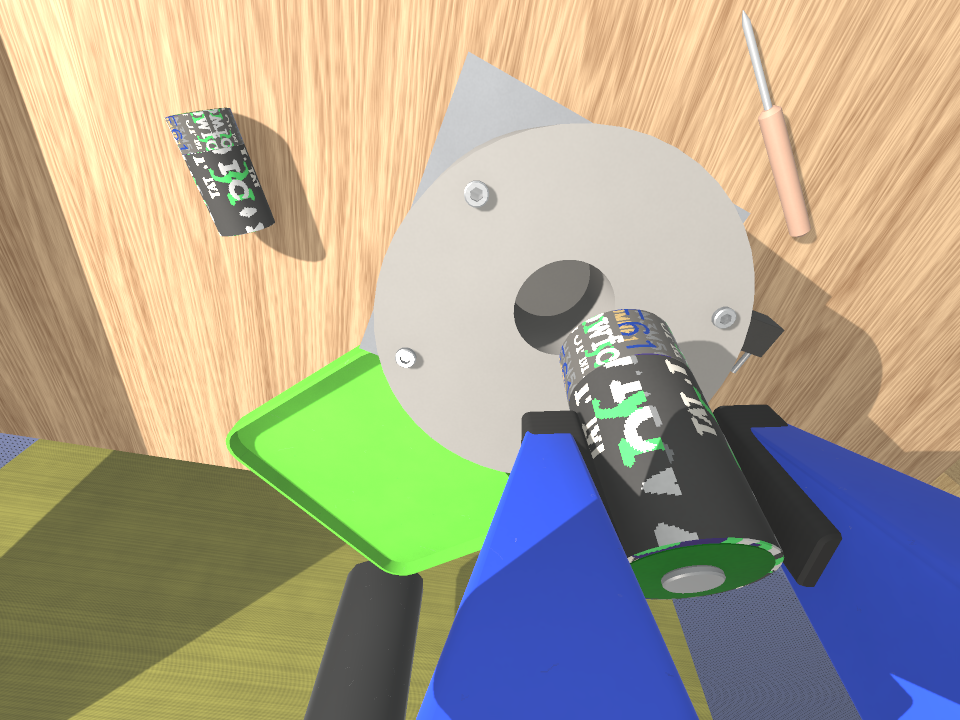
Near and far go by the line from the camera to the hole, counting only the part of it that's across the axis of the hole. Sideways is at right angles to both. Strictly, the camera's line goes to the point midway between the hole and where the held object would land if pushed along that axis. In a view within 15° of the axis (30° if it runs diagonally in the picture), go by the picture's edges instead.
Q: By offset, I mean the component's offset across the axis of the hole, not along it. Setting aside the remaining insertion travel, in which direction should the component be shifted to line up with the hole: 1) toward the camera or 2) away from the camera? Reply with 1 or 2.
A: 1
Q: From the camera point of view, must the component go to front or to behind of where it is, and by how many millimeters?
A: To front, 9.0 mm
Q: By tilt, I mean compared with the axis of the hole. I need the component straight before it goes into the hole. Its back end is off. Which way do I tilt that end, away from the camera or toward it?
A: Toward the camera.
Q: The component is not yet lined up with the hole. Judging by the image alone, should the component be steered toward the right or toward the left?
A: Toward the left
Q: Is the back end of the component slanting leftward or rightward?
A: It slants leftward.
